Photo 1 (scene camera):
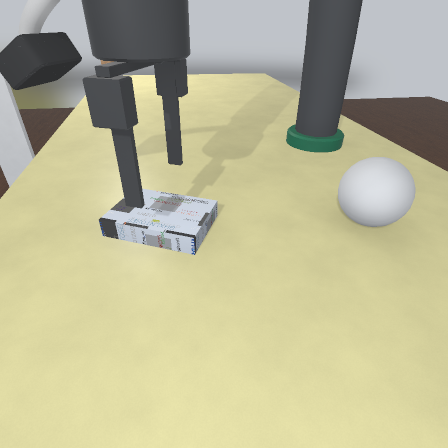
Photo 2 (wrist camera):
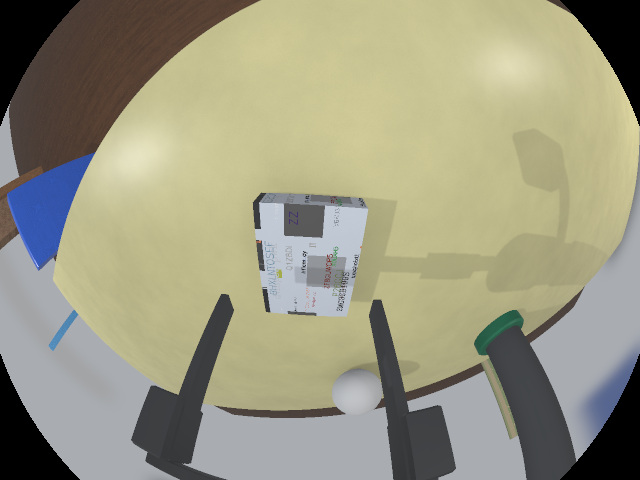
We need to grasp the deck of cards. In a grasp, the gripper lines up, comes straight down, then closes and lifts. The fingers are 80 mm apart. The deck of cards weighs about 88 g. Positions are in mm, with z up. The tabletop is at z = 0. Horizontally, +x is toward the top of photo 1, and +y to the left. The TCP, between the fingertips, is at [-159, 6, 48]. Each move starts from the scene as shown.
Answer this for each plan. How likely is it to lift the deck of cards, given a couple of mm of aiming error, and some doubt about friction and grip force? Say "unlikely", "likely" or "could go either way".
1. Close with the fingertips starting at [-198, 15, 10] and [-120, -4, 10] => likely
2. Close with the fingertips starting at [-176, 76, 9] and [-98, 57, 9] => unlikely
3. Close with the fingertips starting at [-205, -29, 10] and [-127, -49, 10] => likely
